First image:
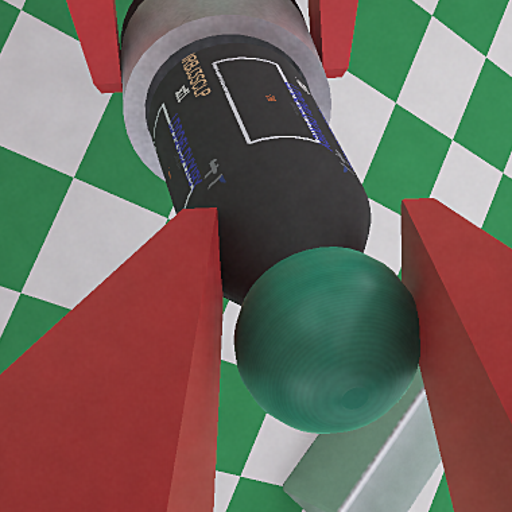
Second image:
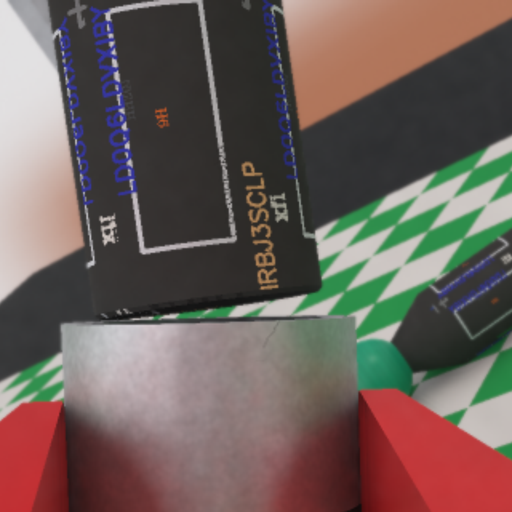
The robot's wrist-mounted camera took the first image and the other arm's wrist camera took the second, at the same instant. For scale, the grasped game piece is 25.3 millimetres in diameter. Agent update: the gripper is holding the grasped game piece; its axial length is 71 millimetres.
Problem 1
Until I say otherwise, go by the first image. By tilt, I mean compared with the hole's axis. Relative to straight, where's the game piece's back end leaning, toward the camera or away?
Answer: It's leaning away from the camera.
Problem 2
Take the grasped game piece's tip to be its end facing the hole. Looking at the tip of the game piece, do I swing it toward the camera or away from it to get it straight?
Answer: Away
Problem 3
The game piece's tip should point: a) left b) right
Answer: b
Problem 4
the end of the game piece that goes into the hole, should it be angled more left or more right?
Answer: right
